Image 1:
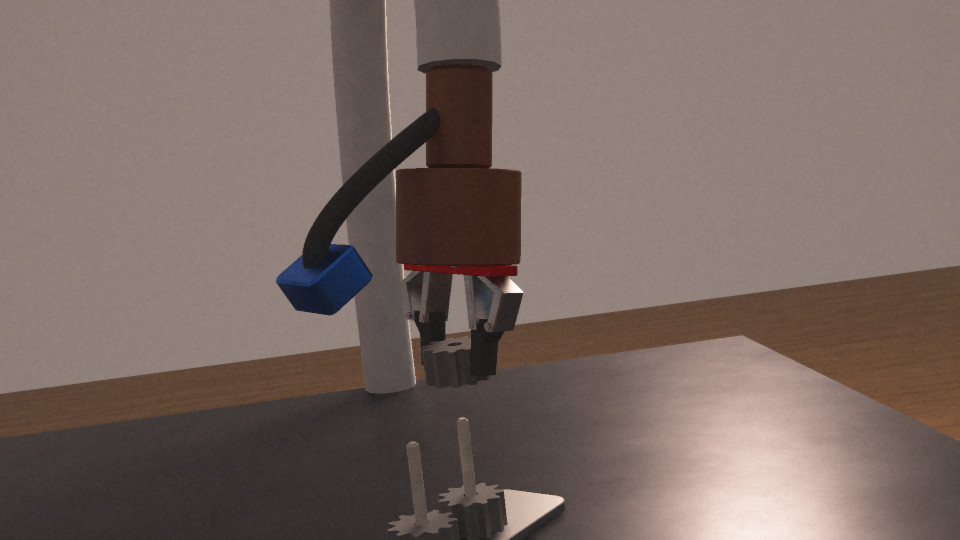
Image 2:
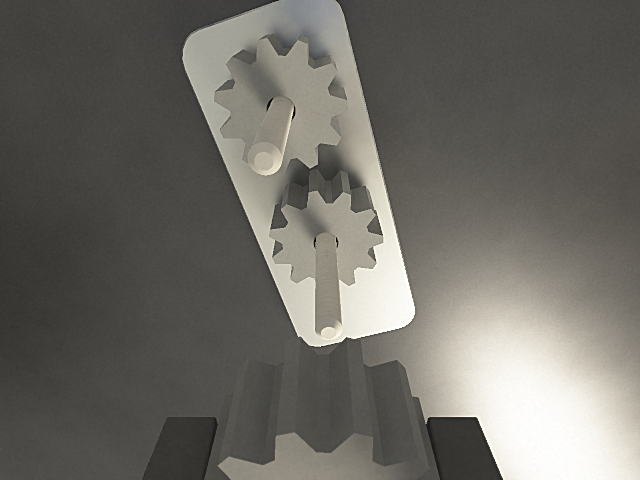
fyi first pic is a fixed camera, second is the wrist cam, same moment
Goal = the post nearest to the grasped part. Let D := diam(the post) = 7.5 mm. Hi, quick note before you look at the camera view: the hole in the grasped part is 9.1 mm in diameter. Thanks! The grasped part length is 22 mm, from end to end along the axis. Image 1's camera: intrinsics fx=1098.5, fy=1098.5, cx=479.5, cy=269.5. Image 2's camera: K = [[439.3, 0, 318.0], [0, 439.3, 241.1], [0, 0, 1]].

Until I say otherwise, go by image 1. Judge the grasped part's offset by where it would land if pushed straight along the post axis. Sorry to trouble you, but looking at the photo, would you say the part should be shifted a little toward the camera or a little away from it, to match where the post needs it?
away
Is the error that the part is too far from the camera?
No
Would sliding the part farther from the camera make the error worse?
No
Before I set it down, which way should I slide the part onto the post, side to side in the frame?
Left
